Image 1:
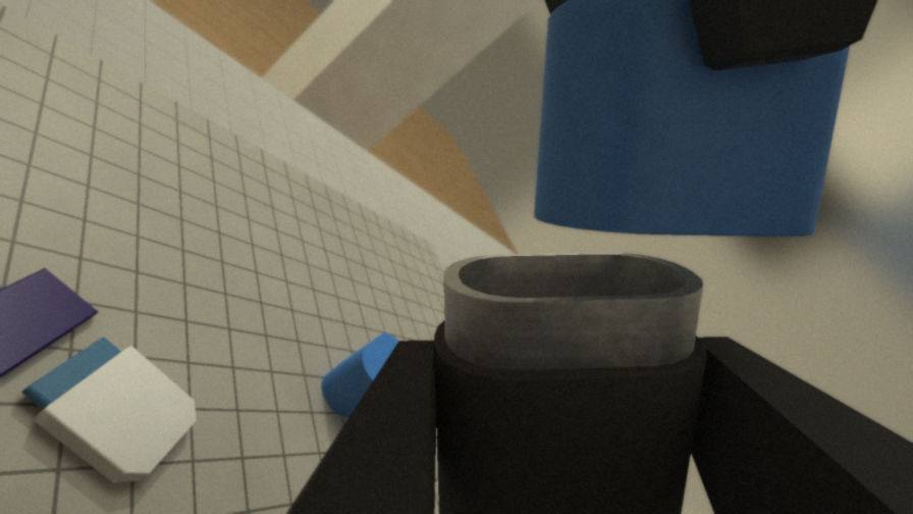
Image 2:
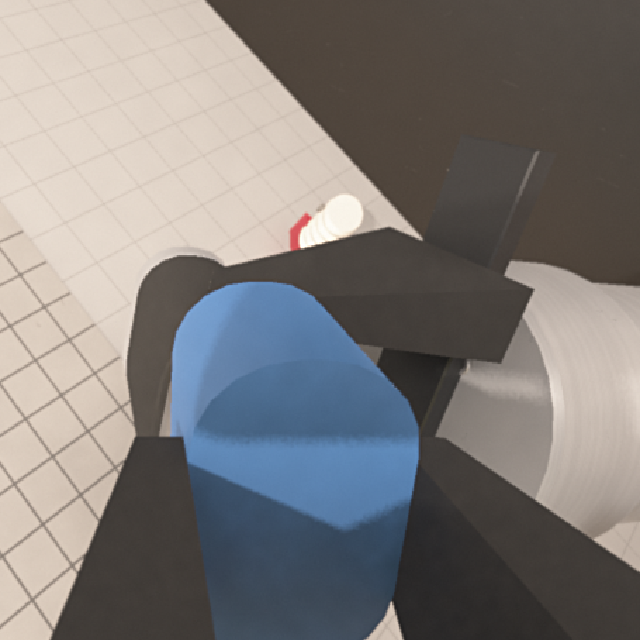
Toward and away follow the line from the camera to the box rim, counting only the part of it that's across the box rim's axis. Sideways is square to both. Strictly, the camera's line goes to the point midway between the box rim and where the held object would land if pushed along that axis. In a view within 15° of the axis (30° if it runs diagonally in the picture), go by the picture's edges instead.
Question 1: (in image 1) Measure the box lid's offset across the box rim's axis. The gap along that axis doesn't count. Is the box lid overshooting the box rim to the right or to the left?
right
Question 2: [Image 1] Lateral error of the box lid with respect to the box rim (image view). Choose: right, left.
Right
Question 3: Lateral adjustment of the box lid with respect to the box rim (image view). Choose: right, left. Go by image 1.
Left
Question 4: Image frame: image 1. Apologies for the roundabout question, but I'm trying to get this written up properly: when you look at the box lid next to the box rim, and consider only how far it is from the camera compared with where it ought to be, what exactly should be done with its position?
Move it closer to the camera
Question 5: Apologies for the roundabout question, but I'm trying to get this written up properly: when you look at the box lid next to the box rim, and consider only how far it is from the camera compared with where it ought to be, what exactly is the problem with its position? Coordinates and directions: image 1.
It's too far from the camera
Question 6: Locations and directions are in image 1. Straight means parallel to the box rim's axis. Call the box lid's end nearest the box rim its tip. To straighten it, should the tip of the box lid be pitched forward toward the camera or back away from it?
The tip should be pitched back away from the camera.
